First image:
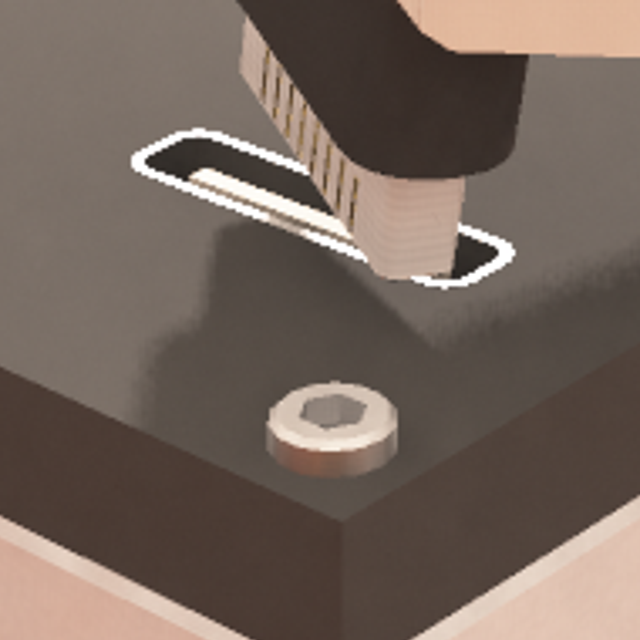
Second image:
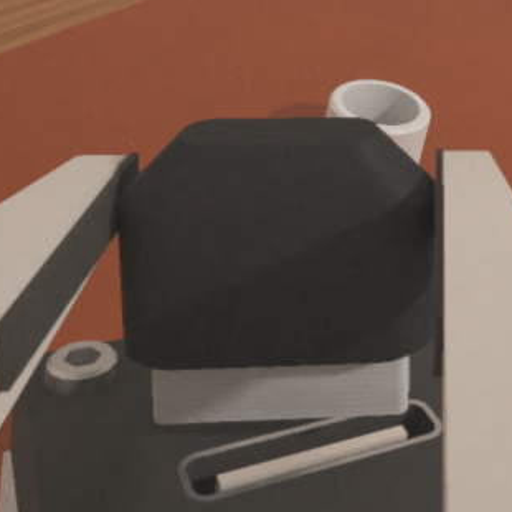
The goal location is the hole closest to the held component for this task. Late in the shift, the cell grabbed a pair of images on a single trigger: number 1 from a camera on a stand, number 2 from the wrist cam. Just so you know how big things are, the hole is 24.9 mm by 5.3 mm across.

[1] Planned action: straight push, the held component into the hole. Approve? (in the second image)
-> No. Swing the held component's back end 6.8° right and 3.6° away from the camera, pivoting on its leading end. Twist it 27.5° counterclockwise, as seen from its back end. Shift the held component 3.7 mm right. Then slide it straight in.
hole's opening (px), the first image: (316, 206)
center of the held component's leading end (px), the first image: (342, 167)
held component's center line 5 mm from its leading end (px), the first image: (351, 91)
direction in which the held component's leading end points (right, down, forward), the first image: [0.01, 0.75, 0.66]
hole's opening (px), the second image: (318, 445)
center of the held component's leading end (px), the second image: (284, 404)
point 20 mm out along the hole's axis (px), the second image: (341, 254)
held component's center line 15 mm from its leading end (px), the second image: (282, 265)
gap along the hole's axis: 4.2 mm
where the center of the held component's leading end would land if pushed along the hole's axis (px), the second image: (280, 444)
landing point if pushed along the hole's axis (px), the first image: (342, 232)
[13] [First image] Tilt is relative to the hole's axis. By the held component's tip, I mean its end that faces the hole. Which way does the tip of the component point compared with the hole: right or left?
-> Left
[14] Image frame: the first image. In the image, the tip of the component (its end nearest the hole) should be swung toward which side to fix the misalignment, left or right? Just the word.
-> right
